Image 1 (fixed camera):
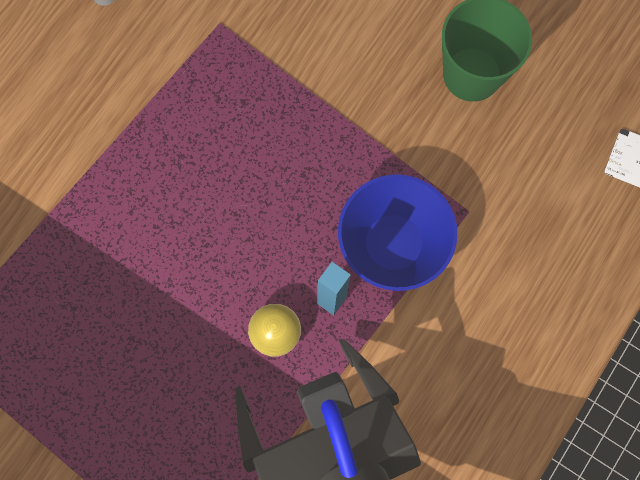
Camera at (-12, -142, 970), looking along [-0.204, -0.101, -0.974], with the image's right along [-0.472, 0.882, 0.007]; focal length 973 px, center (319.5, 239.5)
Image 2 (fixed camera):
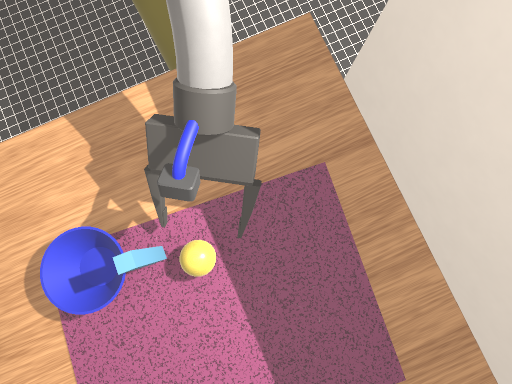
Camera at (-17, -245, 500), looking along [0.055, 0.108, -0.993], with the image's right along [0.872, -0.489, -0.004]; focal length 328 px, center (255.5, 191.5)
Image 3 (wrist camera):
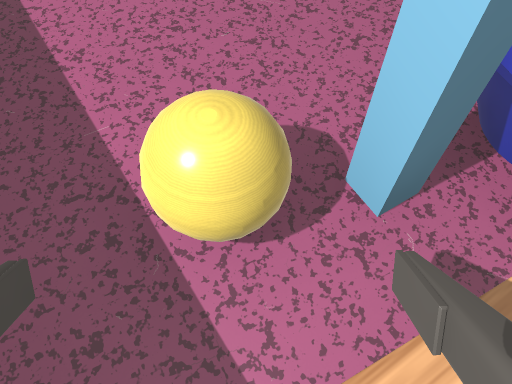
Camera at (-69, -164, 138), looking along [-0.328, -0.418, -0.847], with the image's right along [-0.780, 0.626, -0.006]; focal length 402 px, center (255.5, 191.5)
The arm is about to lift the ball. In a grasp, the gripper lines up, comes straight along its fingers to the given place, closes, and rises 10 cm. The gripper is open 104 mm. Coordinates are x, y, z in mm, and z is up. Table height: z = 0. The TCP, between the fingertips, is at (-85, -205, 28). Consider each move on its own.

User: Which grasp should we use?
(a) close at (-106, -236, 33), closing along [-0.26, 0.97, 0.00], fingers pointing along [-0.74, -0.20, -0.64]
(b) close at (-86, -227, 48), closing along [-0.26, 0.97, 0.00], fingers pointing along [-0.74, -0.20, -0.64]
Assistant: (a)
